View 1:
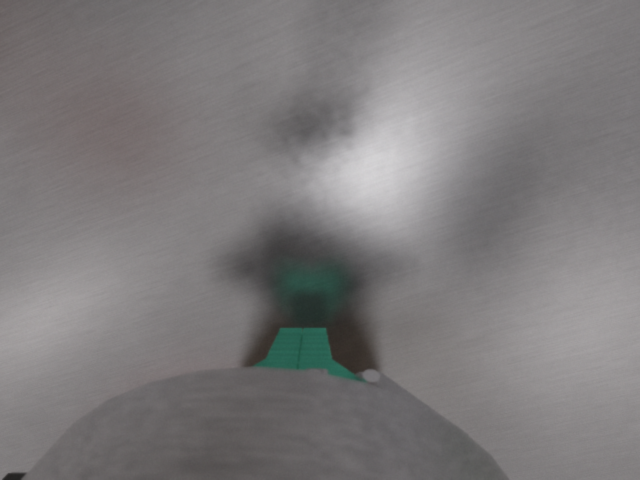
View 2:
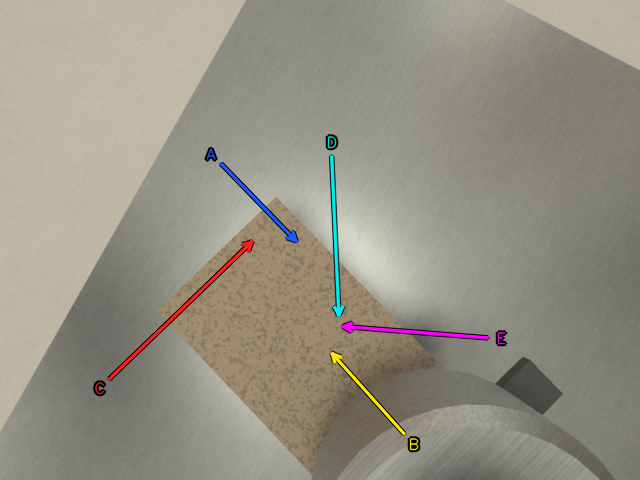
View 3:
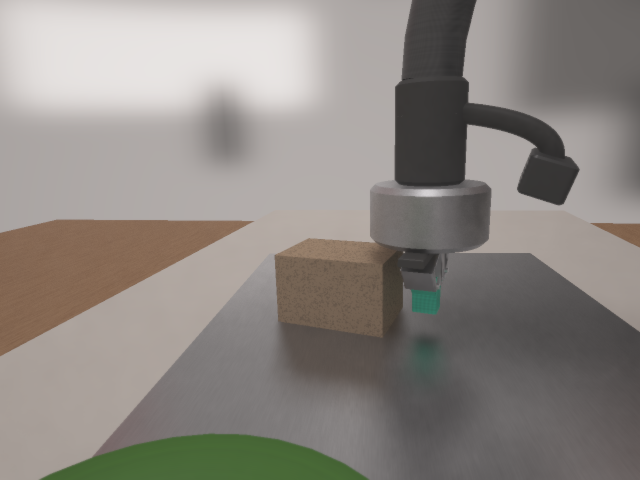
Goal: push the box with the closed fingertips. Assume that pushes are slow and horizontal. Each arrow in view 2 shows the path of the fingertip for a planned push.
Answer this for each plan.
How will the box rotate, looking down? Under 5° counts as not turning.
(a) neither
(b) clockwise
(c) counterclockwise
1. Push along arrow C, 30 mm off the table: b
